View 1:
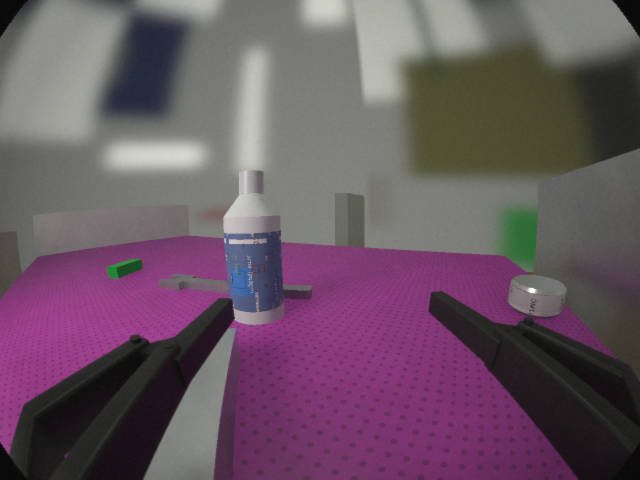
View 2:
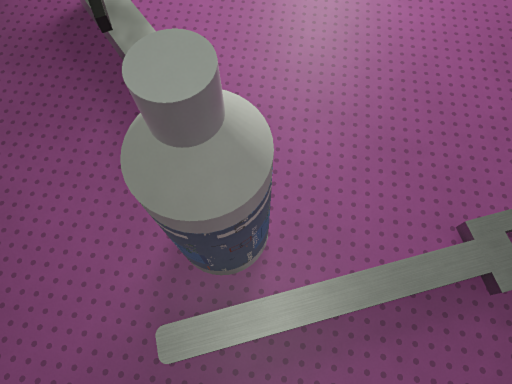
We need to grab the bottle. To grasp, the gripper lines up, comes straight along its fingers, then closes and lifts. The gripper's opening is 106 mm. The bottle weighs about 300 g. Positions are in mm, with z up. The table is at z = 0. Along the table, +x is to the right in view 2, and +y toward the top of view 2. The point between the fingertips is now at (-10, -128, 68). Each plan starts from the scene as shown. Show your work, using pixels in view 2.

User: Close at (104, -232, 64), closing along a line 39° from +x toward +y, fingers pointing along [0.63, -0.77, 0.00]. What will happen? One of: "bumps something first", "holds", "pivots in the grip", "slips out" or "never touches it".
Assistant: Open fingertips: (95, 261) and (256, 146)
Their height above the table: 64 mm
Way in: clear.
The fingers overlap it by 24 mm from their tips.
Width at the pads: 60 mm
Once gripped, the pads press on it about 20° from head-on.
Weight: about 300 g
Center of mass: (211, 193)
The pads can hold that.
Answer: holds

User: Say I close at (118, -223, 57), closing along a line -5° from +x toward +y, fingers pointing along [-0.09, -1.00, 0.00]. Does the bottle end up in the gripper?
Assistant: Open fingertips: (119, 182) and (302, 197)
Their height above the table: 57 mm
Way in: clear.
The fingers overlap it by 26 mm from their tips.
Width at the pads: 62 mm
Once gripped, the pads press on it about 10° from head-on.
Weight: about 300 g
Center of mass: (211, 193)
The pads can hold that.
Answer: Yes

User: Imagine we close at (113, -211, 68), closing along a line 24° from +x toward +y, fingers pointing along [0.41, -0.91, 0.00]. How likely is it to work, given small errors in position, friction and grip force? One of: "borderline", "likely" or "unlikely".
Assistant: Open fingertips: (105, 198) and (283, 128)
Their height above the table: 68 mm
Way in: clear.
The fingers overlap it by 12 mm from their tips.
They meet a corner or a slope.
That's too steep for friction to hold.
Answer: unlikely

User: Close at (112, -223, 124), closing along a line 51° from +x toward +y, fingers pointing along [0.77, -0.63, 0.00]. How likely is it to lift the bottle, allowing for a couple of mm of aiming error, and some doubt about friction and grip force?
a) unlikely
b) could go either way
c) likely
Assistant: Open fingertips: (67, 222) and (255, 46)
Their height above the table: 124 mm
Way in: clear.
The fingers overlap it by 18 mm from their tips.
They meet a corner or a slope.
That's too steep for friction to hold.
Answer: a
